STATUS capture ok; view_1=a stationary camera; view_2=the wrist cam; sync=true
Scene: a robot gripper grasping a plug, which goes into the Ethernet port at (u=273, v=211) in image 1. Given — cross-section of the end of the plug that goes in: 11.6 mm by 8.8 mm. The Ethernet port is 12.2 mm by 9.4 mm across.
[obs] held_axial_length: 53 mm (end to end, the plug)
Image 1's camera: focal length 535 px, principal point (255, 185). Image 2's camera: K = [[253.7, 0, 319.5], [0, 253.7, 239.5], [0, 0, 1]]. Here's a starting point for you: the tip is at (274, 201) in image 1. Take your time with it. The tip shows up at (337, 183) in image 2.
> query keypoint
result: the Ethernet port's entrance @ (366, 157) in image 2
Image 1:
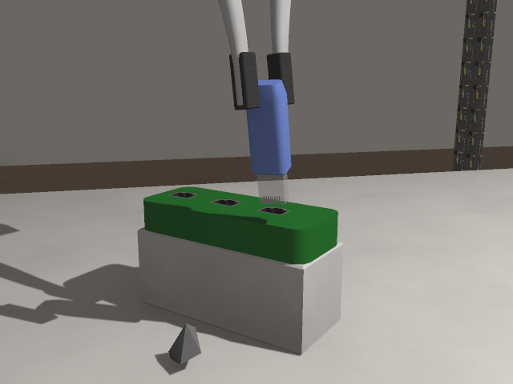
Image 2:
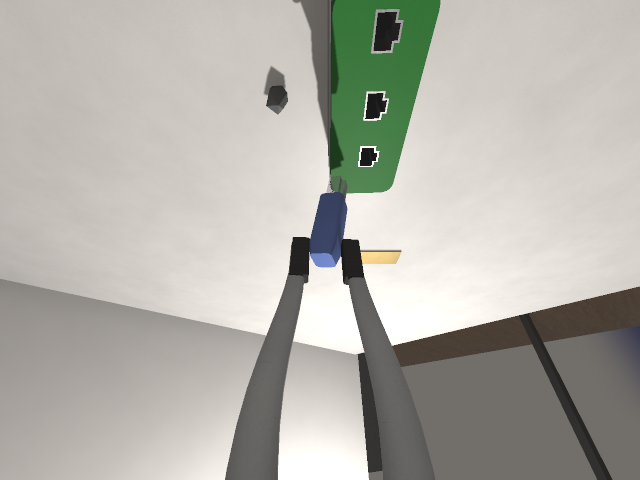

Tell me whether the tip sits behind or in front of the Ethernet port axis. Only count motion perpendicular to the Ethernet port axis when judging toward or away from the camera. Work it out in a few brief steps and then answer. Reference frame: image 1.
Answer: Image 1: tip at (274, 201), Ethernet port at (273, 211)
Image 2: tip at (337, 183), Ethernet port at (366, 157)
Let g be the gap along the axis, d the offset away from image 1's camera, and s the offset to the right in image 1
s ≈ 0.4 mm
In image 1 it looks 4.2 mm out along the axis: 0.96 g + 0.27 d = 4.2
In image 2 it looks -19.3 mm across the axis (right is positive): 0.96 d + 0.27 s = -19.3
Solving: g = 10.1 mm, d = -20.2 mm
So: in front
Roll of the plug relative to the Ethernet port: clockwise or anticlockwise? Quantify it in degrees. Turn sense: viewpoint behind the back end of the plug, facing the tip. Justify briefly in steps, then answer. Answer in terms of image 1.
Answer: Across its tip, its midline runs from (261, 201) to (286, 202)
Matched to the Ethernet port, that would run from (263, 199) to (285, 203)
So it's rolled about 15° anticlockwise
So: anticlockwise, 15°
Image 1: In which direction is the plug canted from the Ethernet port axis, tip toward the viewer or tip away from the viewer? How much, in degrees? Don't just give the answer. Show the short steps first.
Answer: If it were straight, the plug would be seen about 76° from end-on
It's seen about 67° from end-on
Its back end leans 76 - 67 = 9° toward the viewer, so its tip points away from the viewer
So: away, 9°
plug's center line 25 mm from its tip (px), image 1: (270, 148)
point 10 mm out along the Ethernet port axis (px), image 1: (273, 190)
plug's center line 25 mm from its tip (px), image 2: (331, 215)
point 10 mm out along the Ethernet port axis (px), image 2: (368, 168)
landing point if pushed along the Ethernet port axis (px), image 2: (336, 172)
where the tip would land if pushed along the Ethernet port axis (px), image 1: (274, 222)
